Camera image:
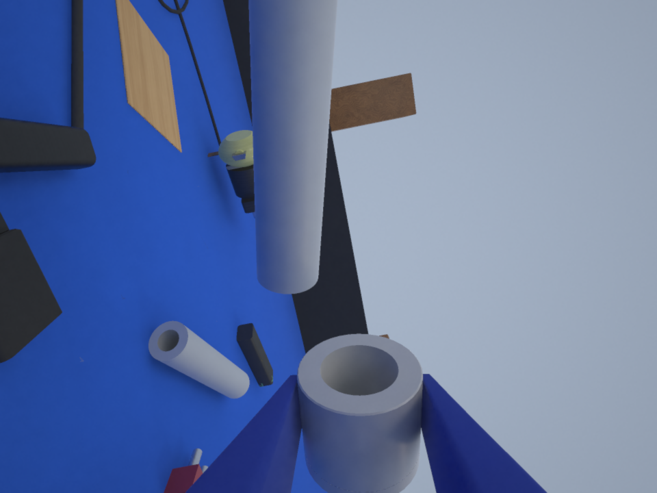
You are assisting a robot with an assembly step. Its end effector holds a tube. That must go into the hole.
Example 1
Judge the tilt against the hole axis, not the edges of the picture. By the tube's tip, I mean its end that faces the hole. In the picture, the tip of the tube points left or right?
left
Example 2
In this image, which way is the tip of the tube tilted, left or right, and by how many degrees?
Left, 6 degrees
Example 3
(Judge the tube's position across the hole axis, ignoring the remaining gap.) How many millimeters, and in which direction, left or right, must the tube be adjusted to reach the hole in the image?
20.1 mm, right
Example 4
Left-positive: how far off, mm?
20.1 mm
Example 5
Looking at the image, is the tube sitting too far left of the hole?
Yes
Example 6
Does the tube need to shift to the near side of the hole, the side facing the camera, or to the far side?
near
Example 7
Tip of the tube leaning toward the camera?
No
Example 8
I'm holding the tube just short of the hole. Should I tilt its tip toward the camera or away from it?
Toward the camera.
